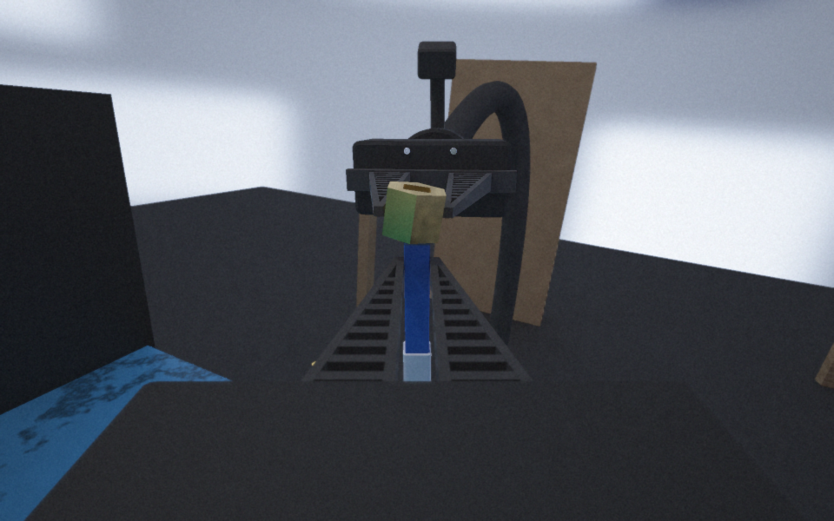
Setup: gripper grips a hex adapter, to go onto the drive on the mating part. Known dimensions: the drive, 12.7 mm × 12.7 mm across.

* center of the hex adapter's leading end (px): [410, 234]
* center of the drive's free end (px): [416, 241]
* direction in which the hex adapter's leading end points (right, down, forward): [-0.14, 0.92, 0.36]
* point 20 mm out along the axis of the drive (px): [416, 201]
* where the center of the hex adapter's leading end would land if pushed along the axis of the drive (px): [410, 240]

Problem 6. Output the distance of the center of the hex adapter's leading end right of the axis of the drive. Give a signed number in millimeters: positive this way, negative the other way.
-3

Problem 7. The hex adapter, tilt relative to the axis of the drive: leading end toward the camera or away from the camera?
away

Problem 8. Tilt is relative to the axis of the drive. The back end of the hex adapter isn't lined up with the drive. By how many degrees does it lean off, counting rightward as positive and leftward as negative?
+8°

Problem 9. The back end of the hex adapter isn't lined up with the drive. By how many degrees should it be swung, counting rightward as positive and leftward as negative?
-8°
